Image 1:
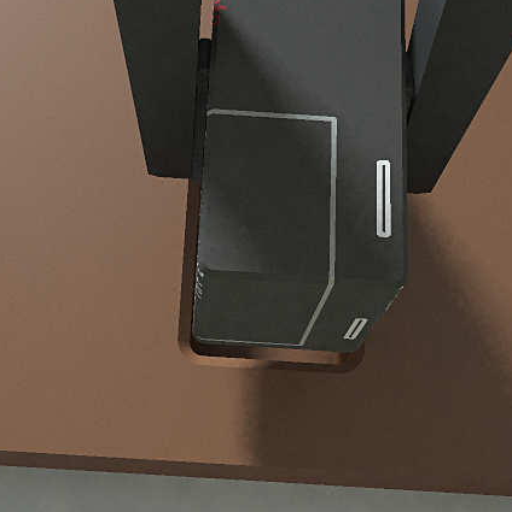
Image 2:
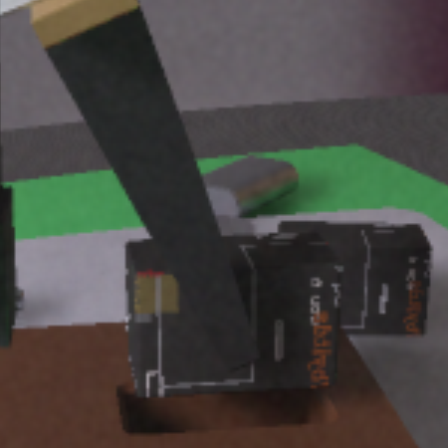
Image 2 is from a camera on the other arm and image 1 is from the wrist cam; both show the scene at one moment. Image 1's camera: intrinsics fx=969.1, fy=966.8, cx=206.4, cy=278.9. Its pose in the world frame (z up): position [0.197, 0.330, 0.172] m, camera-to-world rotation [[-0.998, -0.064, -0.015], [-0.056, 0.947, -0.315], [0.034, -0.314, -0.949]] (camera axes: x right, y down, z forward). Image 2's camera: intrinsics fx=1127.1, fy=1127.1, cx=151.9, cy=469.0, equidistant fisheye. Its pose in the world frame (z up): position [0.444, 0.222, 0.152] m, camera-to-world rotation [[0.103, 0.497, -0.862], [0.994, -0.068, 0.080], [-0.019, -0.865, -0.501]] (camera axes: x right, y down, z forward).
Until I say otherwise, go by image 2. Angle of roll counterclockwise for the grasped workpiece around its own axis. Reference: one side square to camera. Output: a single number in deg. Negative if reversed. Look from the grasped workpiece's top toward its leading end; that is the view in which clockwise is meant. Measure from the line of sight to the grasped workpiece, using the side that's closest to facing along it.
10
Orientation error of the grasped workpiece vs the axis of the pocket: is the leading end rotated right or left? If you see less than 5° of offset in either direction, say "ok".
ok
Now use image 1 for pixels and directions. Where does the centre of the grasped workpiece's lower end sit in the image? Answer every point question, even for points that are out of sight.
(280, 196)
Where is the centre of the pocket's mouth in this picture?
(276, 210)
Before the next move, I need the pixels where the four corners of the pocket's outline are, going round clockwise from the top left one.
(206, 72), (354, 82), (352, 362), (189, 352)
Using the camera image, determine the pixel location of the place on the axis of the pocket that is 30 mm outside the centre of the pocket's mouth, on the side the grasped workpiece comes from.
(297, 129)
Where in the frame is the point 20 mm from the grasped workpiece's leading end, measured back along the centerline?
(295, 140)
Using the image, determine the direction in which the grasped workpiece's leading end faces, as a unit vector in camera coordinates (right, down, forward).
[-0.03, 0.32, 0.95]
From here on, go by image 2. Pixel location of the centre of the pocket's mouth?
(225, 401)
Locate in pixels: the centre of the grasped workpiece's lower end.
(230, 371)
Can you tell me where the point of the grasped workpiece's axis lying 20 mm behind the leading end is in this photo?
(230, 299)
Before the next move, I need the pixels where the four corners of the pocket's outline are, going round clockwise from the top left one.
(122, 386), (309, 375), (332, 419), (131, 432)
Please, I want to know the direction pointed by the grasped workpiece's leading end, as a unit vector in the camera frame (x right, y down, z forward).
[0.02, 0.86, 0.50]
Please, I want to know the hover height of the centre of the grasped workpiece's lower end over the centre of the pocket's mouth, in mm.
8.7
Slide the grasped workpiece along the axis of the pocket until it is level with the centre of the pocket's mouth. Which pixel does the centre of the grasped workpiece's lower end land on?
(229, 401)
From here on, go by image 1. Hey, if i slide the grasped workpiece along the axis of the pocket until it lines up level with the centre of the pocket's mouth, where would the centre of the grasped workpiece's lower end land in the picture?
(275, 217)
